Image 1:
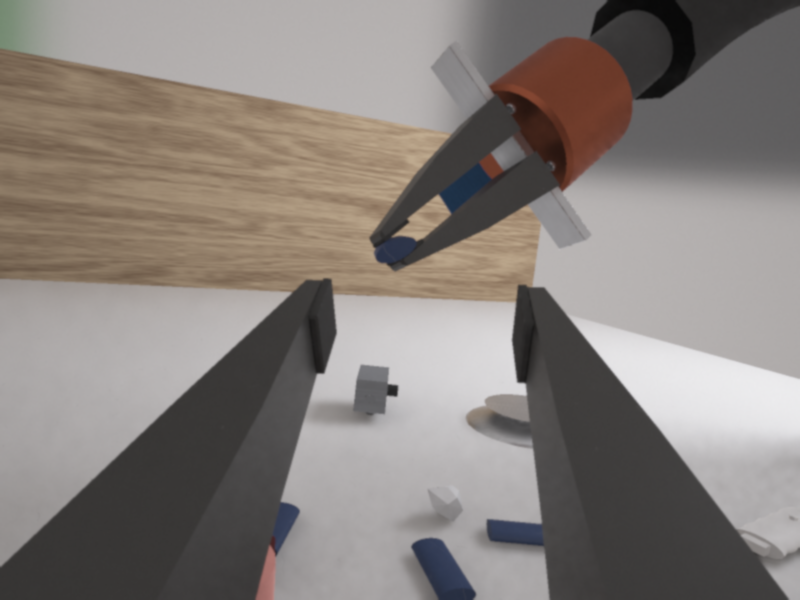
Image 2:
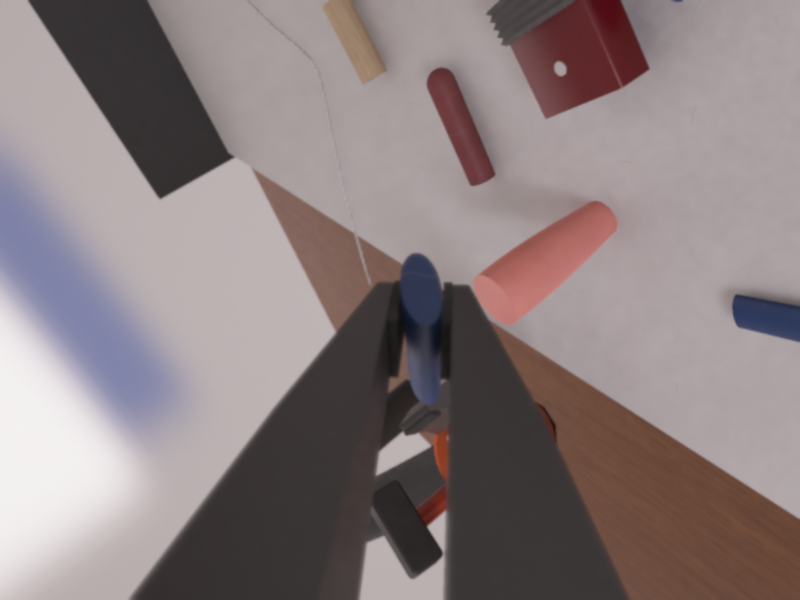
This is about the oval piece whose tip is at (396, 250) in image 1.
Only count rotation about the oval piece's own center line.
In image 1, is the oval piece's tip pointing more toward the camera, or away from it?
toward
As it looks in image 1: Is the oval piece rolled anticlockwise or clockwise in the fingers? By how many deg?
12° clockwise
